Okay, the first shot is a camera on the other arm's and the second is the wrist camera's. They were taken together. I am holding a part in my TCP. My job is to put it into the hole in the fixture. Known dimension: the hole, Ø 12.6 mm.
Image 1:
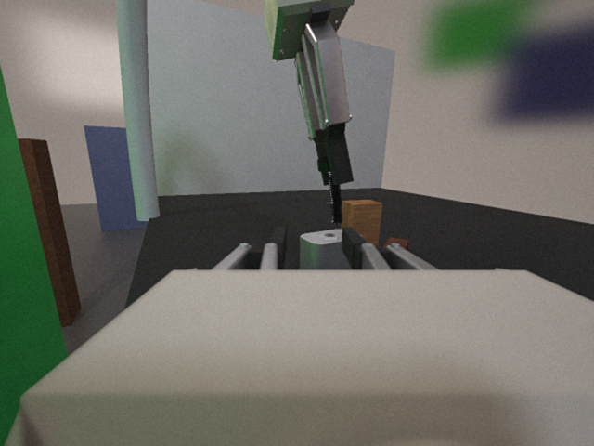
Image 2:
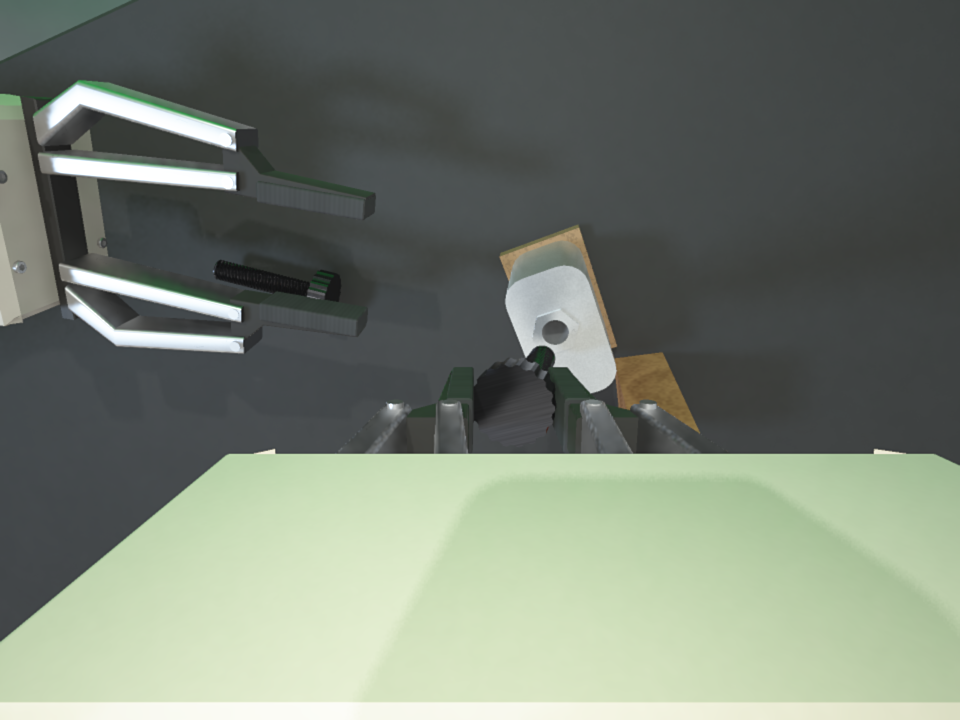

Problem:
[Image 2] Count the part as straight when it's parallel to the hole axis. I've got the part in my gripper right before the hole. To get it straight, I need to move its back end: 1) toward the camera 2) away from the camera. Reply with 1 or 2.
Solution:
2
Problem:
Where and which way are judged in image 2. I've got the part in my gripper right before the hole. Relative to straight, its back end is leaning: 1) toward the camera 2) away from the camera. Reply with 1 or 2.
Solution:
1
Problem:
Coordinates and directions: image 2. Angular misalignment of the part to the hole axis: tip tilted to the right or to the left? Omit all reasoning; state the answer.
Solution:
right
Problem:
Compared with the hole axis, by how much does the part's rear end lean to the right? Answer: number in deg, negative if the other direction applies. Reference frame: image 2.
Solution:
-8.2
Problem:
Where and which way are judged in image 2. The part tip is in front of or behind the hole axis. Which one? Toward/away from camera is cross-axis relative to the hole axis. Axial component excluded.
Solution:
behind
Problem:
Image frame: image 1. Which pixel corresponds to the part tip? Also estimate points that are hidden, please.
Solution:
[337, 222]
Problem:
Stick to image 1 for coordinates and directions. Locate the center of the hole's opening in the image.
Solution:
[329, 235]
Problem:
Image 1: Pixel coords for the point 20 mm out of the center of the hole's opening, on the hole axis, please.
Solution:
[330, 217]
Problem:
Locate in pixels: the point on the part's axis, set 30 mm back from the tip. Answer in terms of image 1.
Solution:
[335, 195]
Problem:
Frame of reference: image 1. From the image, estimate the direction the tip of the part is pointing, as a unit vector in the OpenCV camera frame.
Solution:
[0.13, 0.90, 0.42]
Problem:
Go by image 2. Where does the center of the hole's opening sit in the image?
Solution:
[555, 332]
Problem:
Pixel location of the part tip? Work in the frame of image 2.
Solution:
[542, 357]
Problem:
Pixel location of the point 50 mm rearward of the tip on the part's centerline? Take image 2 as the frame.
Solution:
[521, 391]
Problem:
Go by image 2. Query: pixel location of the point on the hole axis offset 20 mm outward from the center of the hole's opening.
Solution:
[555, 350]
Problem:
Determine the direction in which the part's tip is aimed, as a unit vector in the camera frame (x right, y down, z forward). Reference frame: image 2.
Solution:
[0.27, -0.24, 0.93]
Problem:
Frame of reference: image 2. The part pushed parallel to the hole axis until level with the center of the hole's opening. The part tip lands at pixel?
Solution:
[543, 343]
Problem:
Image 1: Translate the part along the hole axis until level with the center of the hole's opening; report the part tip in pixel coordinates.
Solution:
[336, 236]
